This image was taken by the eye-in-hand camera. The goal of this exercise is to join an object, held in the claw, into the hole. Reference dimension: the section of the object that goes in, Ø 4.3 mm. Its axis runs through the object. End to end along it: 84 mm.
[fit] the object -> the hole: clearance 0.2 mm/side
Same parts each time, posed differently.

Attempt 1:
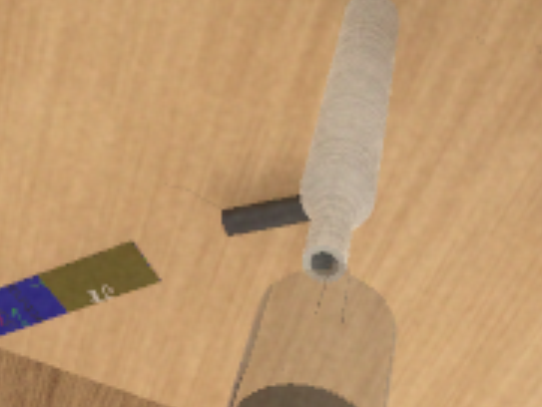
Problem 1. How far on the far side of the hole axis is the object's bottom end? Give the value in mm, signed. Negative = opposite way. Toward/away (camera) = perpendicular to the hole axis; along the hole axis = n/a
-1.2
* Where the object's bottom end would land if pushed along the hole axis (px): (341, 261)

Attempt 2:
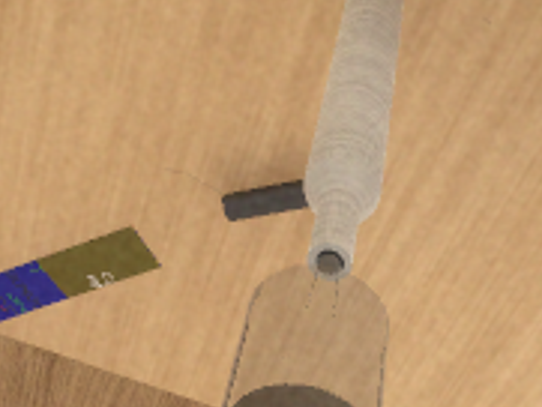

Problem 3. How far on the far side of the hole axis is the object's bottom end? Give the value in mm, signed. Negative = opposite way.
0.0
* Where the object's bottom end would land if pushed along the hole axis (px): (329, 262)
